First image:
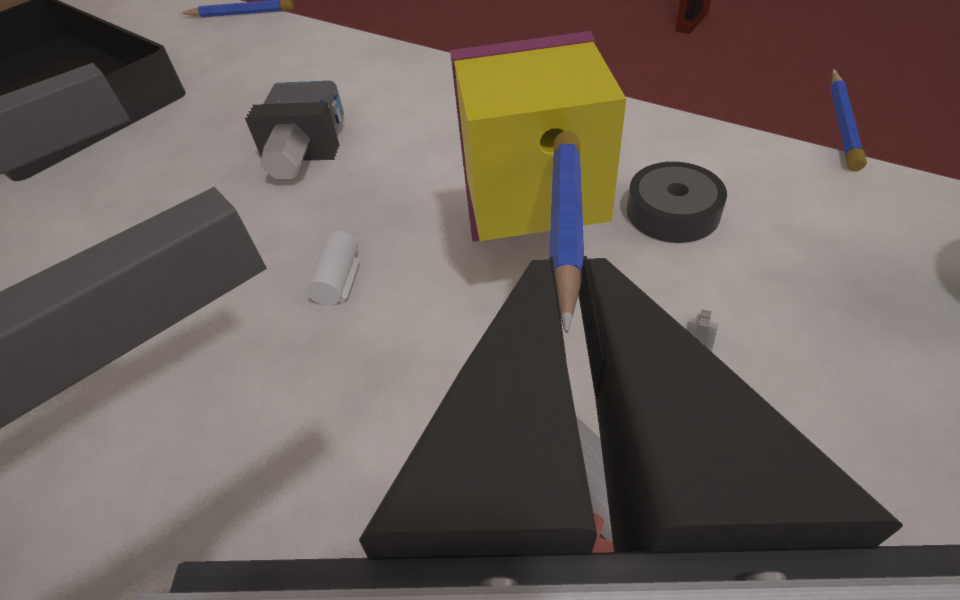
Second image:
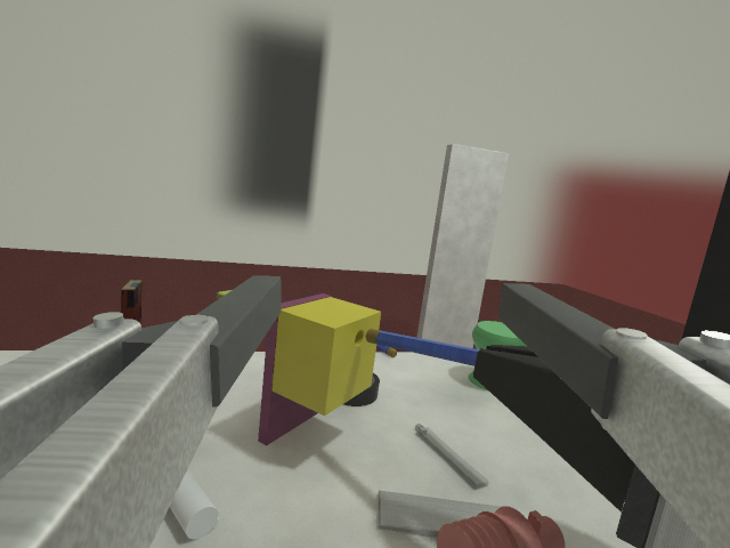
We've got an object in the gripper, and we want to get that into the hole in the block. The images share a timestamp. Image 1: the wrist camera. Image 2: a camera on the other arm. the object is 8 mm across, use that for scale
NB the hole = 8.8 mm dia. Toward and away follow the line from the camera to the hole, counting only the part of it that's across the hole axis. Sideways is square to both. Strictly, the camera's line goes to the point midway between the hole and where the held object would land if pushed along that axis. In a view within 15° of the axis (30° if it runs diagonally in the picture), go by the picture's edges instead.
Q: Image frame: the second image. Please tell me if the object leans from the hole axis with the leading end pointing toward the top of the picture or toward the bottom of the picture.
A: Down
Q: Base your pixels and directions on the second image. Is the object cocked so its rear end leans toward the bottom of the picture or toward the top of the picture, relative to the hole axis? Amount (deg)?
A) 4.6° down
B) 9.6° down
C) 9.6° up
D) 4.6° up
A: D
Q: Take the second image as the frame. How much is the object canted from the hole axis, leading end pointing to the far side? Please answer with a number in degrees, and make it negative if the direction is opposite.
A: +16.5
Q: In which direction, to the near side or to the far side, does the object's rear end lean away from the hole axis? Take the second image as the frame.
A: Near side
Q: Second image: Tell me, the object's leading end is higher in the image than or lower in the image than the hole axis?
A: Higher
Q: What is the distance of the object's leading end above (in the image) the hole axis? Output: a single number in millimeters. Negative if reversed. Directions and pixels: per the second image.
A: +3.0
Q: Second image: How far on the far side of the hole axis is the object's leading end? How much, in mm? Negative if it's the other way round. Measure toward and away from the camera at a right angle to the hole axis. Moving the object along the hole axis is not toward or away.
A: +2.1
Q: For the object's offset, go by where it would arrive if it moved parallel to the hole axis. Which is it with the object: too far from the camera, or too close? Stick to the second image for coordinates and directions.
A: Too far from the camera, 2.1 mm.
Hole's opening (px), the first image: [553, 141]
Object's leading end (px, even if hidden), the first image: [566, 142]
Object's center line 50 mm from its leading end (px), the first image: [566, 226]
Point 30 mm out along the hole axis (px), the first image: [576, 200]
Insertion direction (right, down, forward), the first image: [-0.14, -0.73, 0.67]
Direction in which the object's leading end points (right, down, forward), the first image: [0.11, -0.62, 0.78]
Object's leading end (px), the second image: [369, 335]
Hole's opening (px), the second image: [359, 337]
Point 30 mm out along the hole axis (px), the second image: [406, 353]
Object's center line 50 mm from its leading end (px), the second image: [442, 350]
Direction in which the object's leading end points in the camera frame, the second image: [-0.70, -0.04, 0.71]
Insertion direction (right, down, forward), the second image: [-0.84, -0.20, 0.51]
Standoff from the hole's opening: 4.4 mm
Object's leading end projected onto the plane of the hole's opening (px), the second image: [362, 333]
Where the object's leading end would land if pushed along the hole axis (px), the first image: [563, 134]
